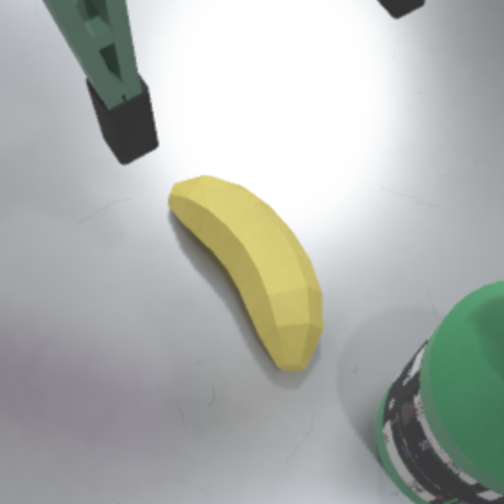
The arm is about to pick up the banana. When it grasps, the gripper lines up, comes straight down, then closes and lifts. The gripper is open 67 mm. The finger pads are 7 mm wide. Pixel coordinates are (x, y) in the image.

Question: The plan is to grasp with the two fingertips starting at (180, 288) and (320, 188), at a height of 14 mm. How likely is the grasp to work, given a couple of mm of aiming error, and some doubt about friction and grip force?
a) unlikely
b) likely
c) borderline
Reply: c
